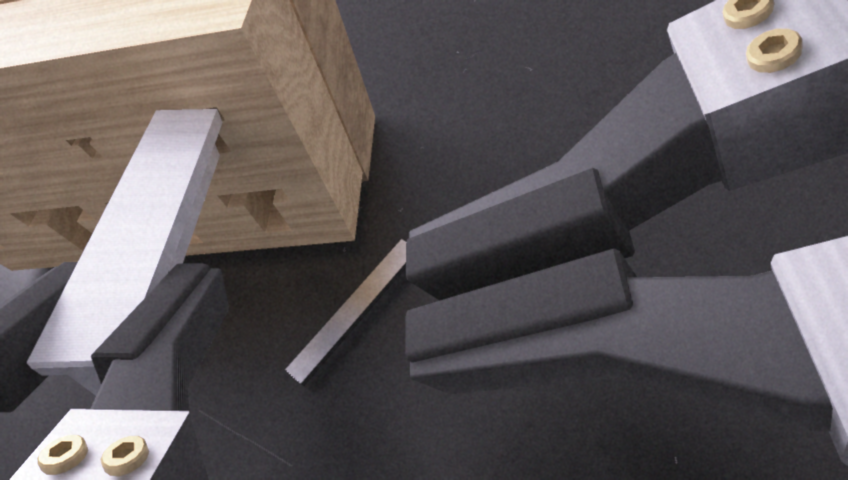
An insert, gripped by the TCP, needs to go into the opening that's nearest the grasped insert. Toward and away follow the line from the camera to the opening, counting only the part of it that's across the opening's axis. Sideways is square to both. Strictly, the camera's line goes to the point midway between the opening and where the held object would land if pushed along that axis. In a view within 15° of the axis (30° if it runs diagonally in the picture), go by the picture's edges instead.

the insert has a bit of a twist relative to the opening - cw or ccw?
cw
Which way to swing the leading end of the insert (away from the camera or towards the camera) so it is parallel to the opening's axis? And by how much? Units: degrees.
6° towards
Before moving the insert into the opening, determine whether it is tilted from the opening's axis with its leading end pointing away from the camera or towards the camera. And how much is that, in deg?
6° away
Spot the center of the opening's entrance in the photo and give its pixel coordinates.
(205, 133)
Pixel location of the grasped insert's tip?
(198, 132)
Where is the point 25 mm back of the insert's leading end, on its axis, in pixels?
(174, 190)
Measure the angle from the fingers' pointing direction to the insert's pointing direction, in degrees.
24
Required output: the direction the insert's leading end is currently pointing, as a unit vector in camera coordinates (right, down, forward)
[-0.03, -0.77, 0.63]
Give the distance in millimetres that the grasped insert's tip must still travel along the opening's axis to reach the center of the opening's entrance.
1 mm
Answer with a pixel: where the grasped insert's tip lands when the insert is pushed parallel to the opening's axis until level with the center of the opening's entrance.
(199, 129)
